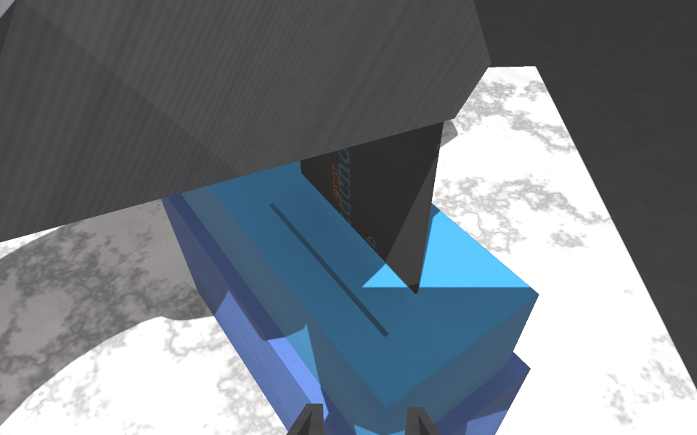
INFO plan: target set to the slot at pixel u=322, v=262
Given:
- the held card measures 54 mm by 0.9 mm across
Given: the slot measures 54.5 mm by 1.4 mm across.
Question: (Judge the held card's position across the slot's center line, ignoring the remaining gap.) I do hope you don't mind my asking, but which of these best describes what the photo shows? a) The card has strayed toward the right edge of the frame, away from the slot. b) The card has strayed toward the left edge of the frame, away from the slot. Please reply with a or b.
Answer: a

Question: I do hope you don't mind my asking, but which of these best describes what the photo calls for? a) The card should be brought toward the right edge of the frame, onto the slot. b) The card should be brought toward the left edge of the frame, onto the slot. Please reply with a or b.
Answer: b

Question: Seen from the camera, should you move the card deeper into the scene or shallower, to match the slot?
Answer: Shallower

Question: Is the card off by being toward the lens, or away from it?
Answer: Away from the lens, 9.7 mm.
